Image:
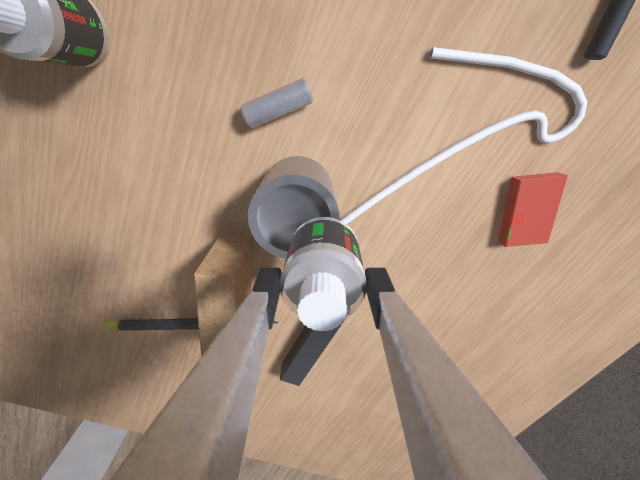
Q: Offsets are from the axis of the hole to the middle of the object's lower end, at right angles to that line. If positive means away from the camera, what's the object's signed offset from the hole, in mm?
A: +11.7 mm

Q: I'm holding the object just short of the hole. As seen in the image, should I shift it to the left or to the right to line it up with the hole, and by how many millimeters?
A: To the left, 15.3 mm

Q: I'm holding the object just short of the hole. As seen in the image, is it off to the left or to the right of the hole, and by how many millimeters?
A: To the right, 15.3 mm

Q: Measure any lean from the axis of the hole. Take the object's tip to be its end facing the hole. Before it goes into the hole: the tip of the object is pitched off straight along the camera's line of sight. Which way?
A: Away from the lens

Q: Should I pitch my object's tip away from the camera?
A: No.

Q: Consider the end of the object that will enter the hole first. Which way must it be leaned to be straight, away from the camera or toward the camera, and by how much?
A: Toward the camera, 2°

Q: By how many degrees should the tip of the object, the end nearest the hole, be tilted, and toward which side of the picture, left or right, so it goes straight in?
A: 3° to the left

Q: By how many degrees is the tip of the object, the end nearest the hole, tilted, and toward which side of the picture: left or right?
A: 3° to the right

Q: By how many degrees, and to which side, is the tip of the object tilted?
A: 3° to the right
